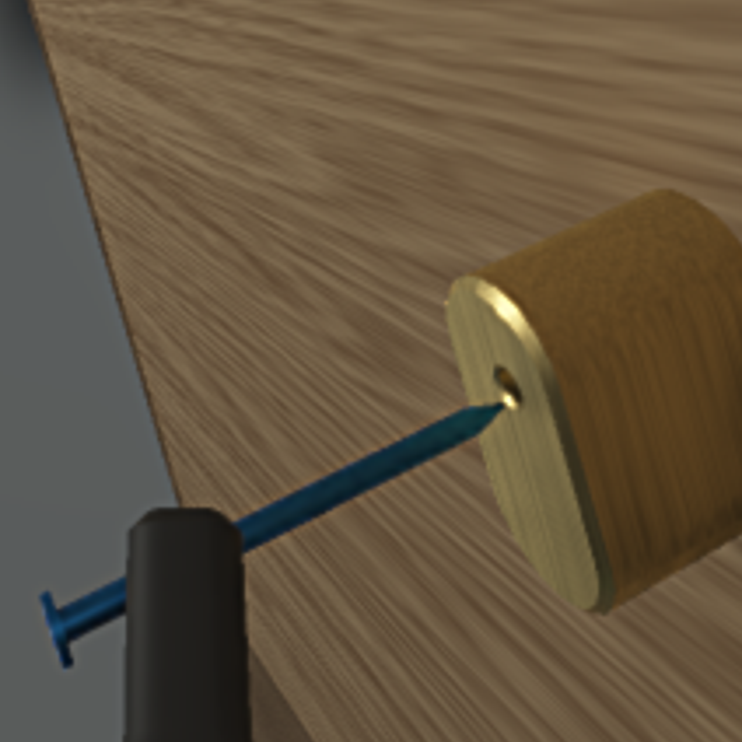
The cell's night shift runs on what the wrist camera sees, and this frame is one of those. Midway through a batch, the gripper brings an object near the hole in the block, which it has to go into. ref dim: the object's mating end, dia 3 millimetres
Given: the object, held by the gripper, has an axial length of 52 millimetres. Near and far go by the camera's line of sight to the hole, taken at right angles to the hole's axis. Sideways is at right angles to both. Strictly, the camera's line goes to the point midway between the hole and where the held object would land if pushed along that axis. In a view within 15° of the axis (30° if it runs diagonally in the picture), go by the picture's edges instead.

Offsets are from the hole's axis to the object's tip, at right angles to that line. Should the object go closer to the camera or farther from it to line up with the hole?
Closer
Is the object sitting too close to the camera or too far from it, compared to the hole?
Too far
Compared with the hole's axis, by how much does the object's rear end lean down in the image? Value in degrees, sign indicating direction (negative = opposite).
0
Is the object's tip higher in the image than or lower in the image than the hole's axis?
lower
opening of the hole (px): (508, 387)
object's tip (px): (505, 404)
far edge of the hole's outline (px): (501, 391)
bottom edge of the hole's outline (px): (518, 406)
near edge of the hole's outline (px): (515, 383)
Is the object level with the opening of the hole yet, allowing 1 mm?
yes
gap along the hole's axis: 0.0 cm
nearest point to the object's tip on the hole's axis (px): (506, 388)
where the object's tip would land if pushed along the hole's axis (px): (506, 403)
